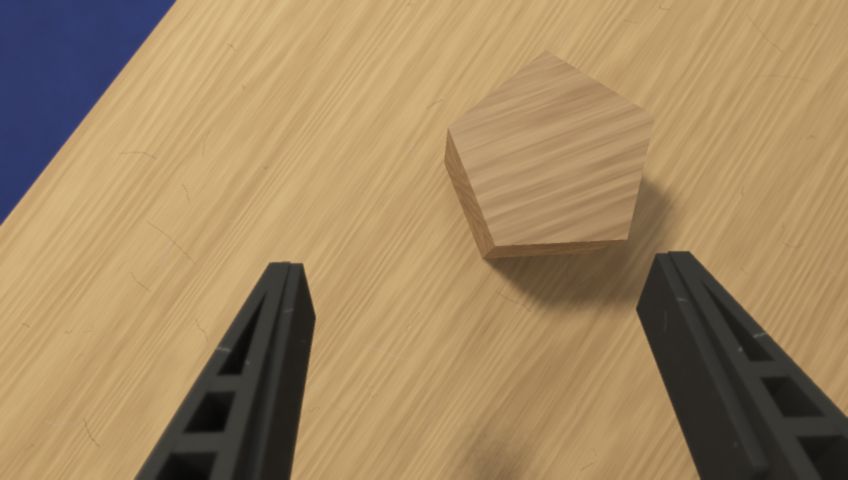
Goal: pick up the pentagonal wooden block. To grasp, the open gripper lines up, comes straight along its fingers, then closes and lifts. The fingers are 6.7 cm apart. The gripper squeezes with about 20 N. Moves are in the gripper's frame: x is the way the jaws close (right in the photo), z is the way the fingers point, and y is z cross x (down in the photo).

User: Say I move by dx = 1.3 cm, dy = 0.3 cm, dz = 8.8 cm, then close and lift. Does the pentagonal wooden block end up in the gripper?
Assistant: No.

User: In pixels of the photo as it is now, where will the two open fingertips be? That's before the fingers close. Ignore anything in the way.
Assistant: [389, 89] and [599, 83]

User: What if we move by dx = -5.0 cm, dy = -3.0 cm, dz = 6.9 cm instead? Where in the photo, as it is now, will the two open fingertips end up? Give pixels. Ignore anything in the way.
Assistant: [131, 12] and [394, 5]

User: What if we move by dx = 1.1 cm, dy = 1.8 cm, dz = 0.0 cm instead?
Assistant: [372, 342] and [674, 334]

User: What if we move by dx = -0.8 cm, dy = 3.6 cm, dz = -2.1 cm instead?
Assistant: [289, 473] and [597, 465]
